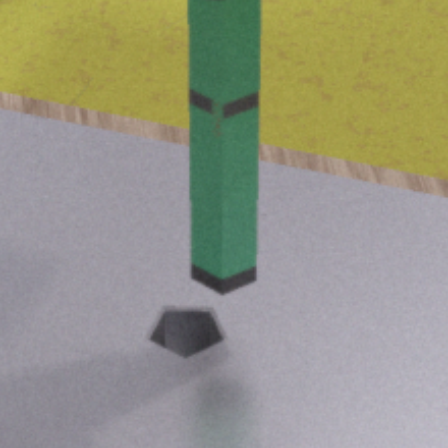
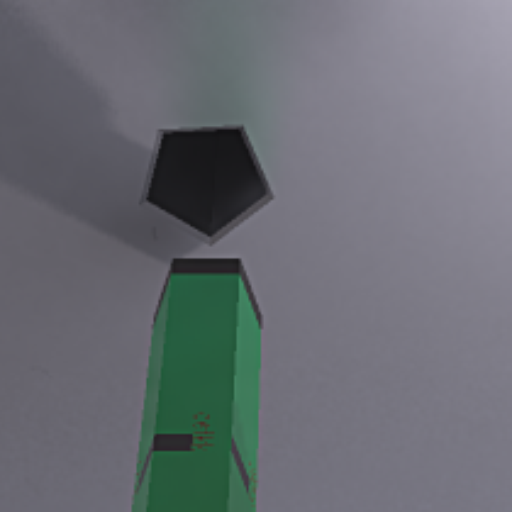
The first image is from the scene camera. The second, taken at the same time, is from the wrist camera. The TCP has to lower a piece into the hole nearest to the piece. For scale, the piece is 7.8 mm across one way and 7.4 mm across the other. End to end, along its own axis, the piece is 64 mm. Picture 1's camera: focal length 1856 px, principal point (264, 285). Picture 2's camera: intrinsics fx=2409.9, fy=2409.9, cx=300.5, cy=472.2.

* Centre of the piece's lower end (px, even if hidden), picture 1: (224, 275)
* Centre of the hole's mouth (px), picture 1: (186, 329)
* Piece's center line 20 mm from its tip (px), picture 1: (224, 139)
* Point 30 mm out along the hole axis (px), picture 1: (183, 130)
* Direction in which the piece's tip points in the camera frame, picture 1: [-0.02, 0.76, 0.65]
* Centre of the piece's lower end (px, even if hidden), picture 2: (207, 297)
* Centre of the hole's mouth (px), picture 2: (205, 181)
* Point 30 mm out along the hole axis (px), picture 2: (189, 372)
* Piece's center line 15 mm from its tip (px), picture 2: (200, 398)
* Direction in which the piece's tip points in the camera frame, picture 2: [0.00, -0.51, 0.86]
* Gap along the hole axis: 9.7 mm
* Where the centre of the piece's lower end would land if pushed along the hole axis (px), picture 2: (212, 239)
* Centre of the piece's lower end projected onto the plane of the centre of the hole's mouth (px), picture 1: (224, 336)
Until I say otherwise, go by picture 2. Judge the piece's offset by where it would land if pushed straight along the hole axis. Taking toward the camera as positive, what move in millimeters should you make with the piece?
4.7 mm
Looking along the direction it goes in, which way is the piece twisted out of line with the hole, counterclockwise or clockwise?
It's twisted 3° clockwise out of line.
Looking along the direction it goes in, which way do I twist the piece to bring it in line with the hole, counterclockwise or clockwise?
Twist it 3° counterclockwise.
